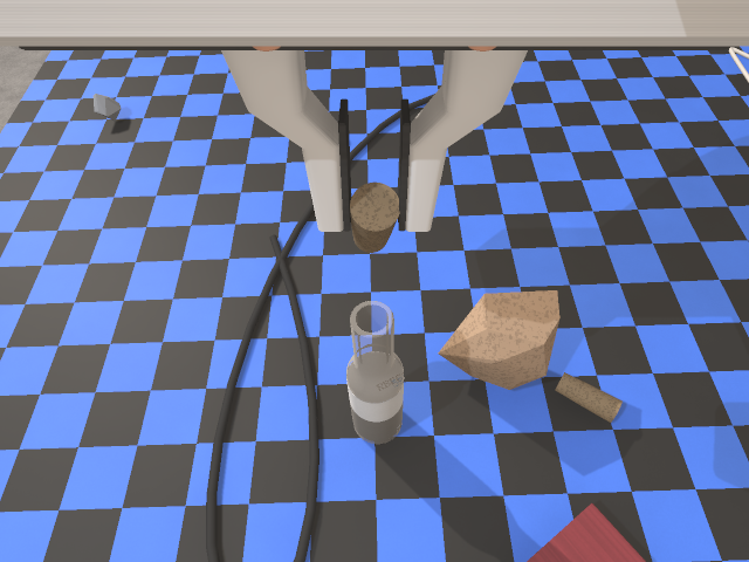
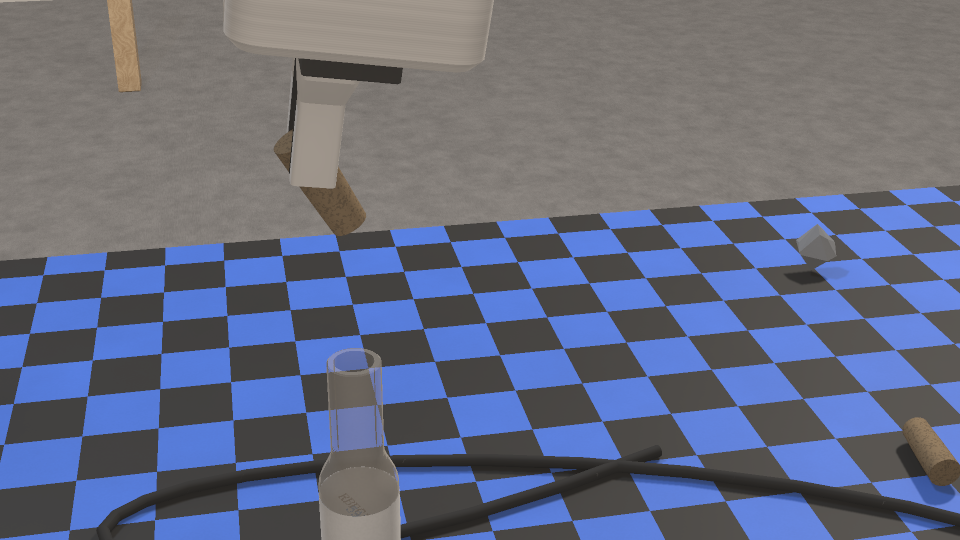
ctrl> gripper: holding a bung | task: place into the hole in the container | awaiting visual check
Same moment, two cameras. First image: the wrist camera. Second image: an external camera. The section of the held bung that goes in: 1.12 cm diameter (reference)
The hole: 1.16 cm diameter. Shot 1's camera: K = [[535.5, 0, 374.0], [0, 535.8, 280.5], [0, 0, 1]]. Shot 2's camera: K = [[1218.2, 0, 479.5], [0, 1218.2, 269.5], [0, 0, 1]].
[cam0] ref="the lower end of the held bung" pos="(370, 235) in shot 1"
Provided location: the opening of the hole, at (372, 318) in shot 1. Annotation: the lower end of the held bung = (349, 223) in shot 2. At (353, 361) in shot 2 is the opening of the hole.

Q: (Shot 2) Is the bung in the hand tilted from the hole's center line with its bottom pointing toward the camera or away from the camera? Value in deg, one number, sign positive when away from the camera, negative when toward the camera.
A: +6
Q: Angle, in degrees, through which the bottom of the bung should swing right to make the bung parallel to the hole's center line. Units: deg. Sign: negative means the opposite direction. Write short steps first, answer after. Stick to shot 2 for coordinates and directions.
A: Bottom at (349, 223)
10 mm back along its center line: (330, 194)
If it were straight, that would be at (348, 188)
The difference has a component of 17.6 px left
At about 3.84 px/mm, that's 17.6 / 3.84 = 4.6 mm
Its rear end leans asin(4.6 / 10) = 27° that way, so its bottom points right
Answer: -27
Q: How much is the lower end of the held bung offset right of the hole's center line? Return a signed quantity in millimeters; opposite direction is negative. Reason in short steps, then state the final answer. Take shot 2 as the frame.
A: Bottom at (349, 223), hole at (353, 361)
Gap along the axis ≈ 43.5 mm
Pushed straight in, it lands at (355, 362)
Its miss has a component of 1.3 px right
Scale that way ≈ 3.56 px/mm
Offset = 1.3 / 3.56 = 0.4 mm
Answer: +0.4
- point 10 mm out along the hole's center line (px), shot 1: (371, 302)
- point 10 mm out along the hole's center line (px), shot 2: (352, 330)
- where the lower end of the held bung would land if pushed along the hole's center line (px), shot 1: (374, 317)
